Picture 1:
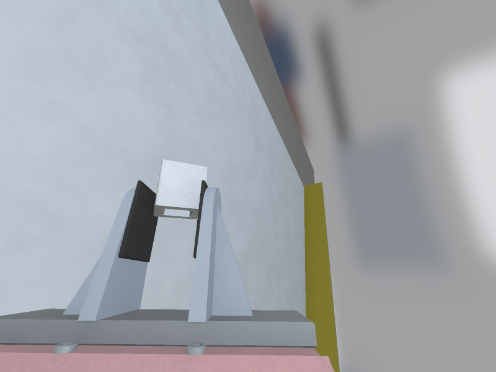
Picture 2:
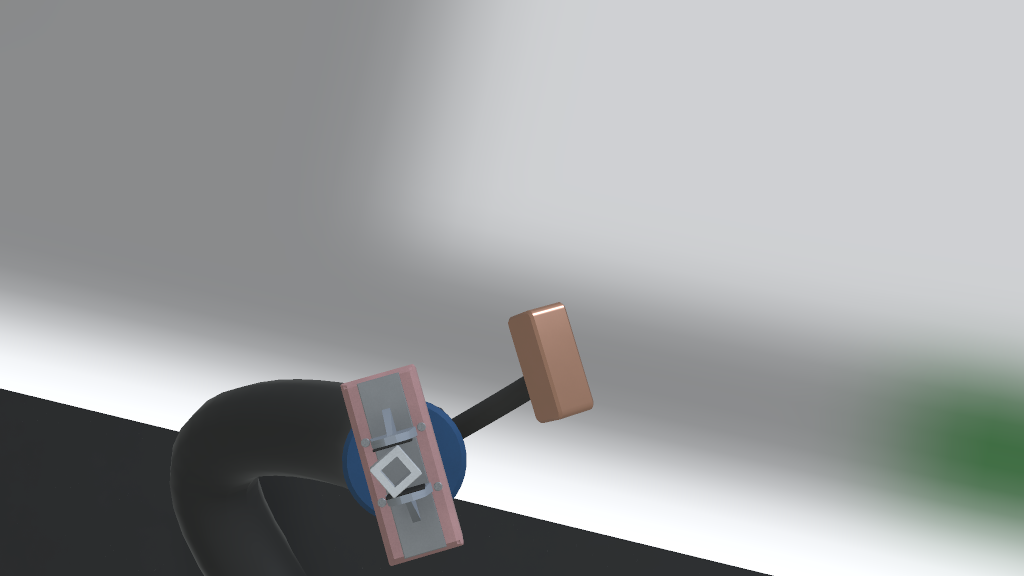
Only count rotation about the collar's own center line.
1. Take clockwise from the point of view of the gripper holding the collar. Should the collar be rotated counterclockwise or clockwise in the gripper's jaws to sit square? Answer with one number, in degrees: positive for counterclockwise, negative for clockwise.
+26
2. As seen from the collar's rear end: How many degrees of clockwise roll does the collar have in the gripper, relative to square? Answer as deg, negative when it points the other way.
+26
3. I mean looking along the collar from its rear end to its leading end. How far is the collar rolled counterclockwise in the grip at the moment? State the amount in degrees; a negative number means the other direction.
-26
